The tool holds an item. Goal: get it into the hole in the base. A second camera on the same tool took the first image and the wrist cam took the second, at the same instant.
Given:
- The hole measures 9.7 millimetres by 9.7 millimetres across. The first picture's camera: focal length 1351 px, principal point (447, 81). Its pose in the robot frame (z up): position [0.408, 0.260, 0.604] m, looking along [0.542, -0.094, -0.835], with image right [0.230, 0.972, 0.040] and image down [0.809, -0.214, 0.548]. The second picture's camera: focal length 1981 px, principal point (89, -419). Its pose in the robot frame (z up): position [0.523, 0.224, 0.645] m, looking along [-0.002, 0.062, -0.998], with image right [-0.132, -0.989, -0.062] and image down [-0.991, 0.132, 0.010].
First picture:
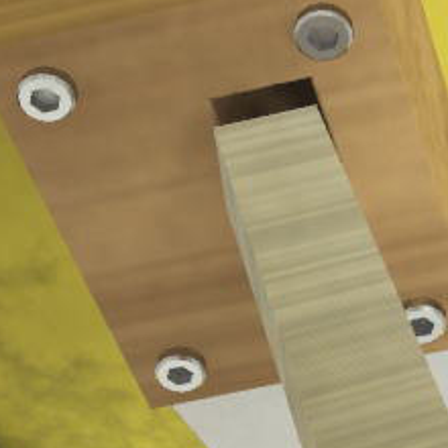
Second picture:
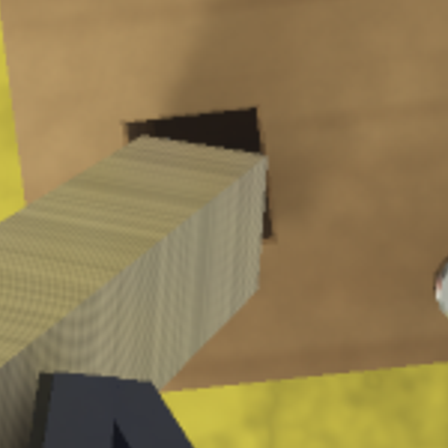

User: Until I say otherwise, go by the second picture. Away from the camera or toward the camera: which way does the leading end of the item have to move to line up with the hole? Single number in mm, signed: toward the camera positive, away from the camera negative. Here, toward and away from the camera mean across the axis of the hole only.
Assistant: 0.6

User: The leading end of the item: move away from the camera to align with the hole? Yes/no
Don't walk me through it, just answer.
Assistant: No

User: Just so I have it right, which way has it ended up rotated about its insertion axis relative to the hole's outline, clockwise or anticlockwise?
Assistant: Clockwise

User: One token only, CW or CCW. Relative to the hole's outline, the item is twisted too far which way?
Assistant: CW

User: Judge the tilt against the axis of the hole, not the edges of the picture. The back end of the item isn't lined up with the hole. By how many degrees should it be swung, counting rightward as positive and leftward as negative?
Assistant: +16°

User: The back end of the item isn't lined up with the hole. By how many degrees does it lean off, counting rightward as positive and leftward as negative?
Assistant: -16°

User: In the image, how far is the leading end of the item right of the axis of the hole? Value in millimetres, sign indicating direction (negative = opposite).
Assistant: 0.0

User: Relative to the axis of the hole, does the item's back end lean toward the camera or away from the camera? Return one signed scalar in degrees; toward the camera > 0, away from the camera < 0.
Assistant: 5
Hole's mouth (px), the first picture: (275, 131)
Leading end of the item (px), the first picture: (270, 156)
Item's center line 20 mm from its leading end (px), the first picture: (326, 306)
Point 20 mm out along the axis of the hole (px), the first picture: (259, 271)
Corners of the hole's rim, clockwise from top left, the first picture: (209, 101), (310, 78), (338, 160), (242, 181)
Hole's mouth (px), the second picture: (199, 181)
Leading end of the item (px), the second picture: (199, 211)
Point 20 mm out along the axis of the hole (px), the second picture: (197, 278)
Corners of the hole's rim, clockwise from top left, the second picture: (125, 123), (256, 108), (273, 239), (143, 253)
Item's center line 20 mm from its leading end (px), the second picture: (107, 284)
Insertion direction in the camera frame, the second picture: [0.06, -0.01, 1.00]
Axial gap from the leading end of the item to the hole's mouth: 4.9 mm
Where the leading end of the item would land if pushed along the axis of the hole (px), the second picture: (199, 190)
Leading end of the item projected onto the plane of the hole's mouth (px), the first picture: (274, 125)

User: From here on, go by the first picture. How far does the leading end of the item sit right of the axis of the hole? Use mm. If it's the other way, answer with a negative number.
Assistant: -0.2
